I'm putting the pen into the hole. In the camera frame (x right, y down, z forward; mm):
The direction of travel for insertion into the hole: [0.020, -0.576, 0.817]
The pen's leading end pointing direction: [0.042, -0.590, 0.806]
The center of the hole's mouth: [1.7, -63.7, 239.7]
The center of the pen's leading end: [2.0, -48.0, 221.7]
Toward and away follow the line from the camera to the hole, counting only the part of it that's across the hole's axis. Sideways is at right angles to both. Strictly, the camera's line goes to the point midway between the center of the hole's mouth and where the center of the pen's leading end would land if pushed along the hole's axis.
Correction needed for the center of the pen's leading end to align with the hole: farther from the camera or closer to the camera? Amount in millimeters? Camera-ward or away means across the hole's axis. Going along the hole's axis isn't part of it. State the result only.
2 mm closer

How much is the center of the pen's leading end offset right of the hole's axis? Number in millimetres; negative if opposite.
1

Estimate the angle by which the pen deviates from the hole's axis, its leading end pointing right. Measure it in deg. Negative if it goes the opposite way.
1

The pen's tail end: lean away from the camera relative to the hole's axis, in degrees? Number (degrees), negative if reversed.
1
